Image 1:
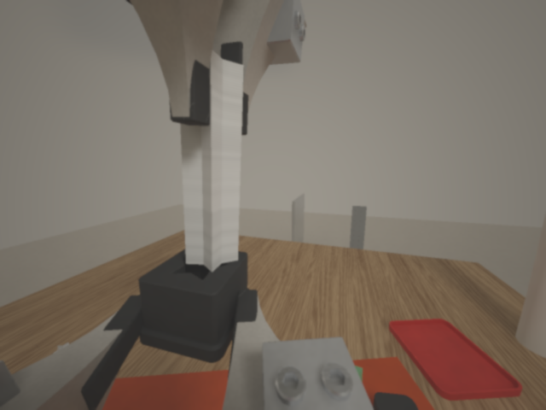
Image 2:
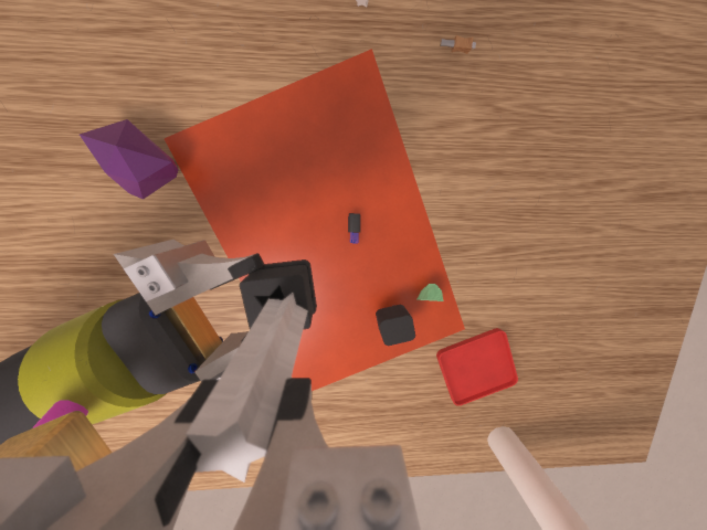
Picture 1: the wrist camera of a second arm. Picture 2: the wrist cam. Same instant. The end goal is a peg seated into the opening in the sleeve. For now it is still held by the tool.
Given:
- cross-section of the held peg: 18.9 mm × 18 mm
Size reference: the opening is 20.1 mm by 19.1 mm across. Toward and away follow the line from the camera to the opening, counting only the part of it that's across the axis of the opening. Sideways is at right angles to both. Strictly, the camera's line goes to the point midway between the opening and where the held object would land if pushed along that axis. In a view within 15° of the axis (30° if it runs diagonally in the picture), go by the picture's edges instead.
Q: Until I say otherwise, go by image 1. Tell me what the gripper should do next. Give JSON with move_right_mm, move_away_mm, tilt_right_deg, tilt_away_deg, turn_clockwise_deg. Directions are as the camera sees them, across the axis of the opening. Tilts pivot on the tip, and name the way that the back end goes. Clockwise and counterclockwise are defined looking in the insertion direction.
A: {"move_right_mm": -4.6, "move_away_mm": -2.7, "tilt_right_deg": -1, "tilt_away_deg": 2, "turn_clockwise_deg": -9}
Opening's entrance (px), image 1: [200, 263]
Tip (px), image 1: [213, 257]
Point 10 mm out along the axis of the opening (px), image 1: [199, 238]
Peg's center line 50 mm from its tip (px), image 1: [212, 123]
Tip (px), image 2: [286, 310]
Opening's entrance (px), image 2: [276, 306]
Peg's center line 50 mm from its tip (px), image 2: [252, 392]
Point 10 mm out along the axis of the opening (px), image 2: [271, 315]
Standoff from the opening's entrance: 1 mm
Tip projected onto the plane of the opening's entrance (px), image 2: [286, 309]
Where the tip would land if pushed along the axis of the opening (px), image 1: [213, 259]
